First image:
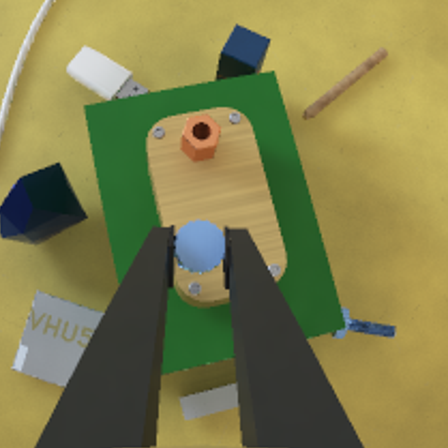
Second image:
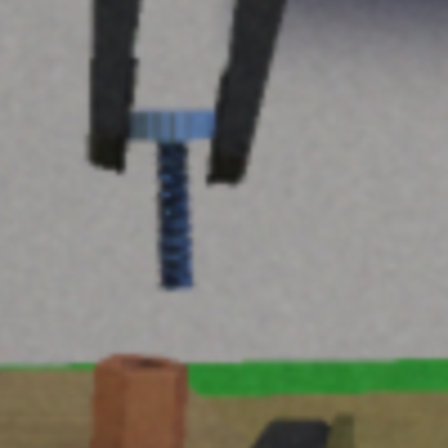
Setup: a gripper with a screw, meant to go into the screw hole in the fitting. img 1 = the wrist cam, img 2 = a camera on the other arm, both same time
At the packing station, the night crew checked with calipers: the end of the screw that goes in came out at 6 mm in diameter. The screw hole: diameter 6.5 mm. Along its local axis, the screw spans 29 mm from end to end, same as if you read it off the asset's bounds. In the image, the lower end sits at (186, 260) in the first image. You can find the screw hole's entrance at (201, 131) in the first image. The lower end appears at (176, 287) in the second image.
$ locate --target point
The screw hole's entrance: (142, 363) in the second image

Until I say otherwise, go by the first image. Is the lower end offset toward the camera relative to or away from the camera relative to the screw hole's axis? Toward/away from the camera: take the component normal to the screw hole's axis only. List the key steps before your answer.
The first image: lower end at (186, 260), screw hole at (201, 131)
The second image: lower end at (176, 287), screw hole at (142, 363)
Let g be the gap along the axis, d the offset away from the first image's camera, and s the offset to the right in the first image
s ≈ 2.3 mm
In the first image it looks -40.4 mm out along the axis: 0.37 g + 0.93 d - 0.01 s = -40.4
In the second image it looks 12.5 mm out along the axis: 0.98 g - 0.2 d + 0.03 s = 12.5
Solving: g = 3.5 mm, d = -44.8 mm
Answer: Toward
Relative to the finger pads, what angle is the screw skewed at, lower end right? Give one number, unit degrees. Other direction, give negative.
-9
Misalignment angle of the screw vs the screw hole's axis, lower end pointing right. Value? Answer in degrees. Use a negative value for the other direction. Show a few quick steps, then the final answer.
Lower end at (186, 260)
20 mm back along its center line: (195, 250)
If it were straight, that would be at (188, 248)
The difference has a component of 7.5 px right
At about 3.54 px/mm, that's 7.5 / 3.54 = 2.1 mm
Its top leans asin(2.1 / 20) = 6° that way, so its lower end points left
Answer: -6
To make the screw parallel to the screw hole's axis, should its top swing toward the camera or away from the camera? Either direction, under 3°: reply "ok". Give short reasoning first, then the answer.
Lower end at (186, 260)
20 mm back along its center line: (195, 250)
If it were straight, that would be at (188, 248)
The difference has a component of 1.2 px toward the camera
At about 3.47 px/mm, that's 1.2 / 3.47 = 0.3 mm
Its top leans asin(0.3 / 20) = 1° that way, so its lower end points away from the camera
Answer: ok
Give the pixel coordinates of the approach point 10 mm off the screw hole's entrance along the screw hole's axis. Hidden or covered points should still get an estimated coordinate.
(203, 119)
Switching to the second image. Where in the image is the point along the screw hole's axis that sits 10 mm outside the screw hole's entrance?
(146, 292)
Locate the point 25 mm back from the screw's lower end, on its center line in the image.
(171, 134)
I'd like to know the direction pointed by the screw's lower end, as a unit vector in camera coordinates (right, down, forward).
[0.01, 0.99, 0.14]
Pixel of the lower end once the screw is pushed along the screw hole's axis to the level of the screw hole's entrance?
(174, 309)
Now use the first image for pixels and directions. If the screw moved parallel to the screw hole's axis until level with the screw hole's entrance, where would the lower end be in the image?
(185, 262)
